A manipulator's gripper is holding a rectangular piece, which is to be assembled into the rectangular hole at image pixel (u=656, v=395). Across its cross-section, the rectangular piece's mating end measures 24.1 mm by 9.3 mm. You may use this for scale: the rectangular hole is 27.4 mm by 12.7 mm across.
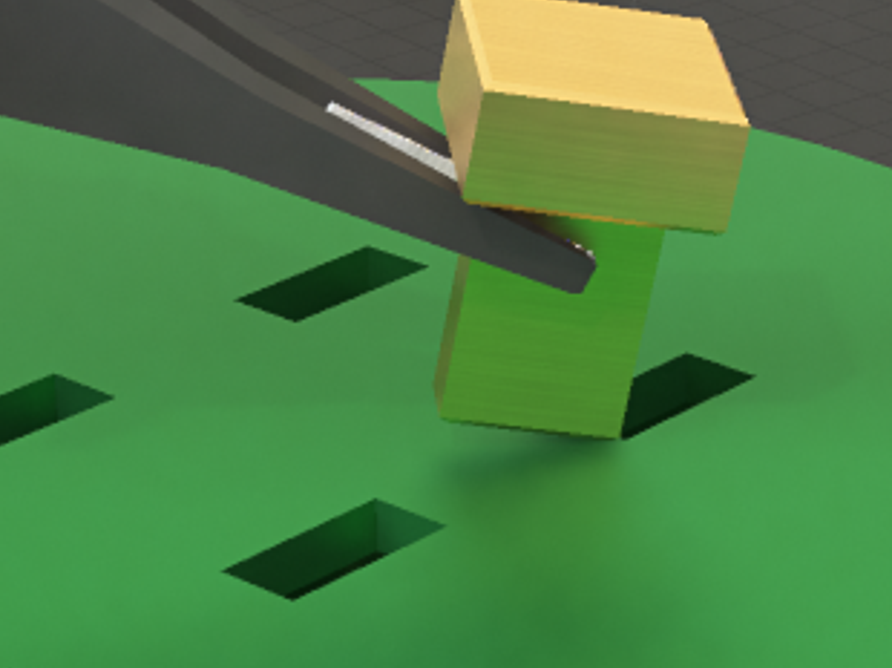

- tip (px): (523, 419)
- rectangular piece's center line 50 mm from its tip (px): (597, 70)
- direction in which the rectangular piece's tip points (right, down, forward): [-0.19, 0.89, 0.42]
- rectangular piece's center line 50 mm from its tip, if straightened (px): (517, 60)
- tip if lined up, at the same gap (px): (656, 378)
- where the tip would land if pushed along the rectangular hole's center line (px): (524, 436)
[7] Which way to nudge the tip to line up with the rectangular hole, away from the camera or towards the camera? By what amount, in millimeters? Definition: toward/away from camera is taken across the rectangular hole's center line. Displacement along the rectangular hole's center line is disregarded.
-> away, 13 mm
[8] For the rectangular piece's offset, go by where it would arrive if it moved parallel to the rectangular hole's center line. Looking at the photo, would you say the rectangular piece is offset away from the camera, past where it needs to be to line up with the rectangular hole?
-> No
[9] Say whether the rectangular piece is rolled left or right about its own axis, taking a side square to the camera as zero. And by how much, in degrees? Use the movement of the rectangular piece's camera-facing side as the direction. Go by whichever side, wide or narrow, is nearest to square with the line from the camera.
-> right, 11.7°
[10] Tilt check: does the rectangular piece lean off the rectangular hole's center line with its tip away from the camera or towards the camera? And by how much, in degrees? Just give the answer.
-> away, 1.7°
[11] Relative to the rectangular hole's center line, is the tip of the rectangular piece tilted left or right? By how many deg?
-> left, 11.6°
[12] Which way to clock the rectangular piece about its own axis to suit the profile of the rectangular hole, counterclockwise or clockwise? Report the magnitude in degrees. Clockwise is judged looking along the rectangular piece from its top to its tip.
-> counterclockwise, 41.1°
